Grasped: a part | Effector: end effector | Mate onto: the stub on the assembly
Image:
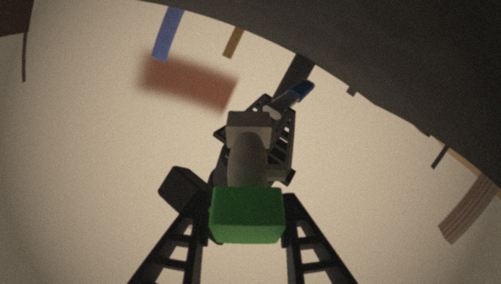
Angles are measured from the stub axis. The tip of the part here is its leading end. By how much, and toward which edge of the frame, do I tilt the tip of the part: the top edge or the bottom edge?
14° toward the bottom edge
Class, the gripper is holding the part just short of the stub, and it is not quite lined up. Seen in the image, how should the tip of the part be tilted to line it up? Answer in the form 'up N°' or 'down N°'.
down 14°
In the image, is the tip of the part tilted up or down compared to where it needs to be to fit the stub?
up
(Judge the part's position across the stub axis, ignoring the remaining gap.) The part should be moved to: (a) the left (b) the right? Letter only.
b
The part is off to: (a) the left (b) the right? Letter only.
a
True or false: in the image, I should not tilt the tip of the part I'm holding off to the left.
True
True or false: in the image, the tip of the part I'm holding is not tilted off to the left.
False
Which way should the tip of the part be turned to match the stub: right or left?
Right
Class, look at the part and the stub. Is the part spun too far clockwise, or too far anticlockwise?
anticlockwise
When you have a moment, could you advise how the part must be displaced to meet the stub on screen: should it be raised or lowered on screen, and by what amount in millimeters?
Lowered, 2 mm
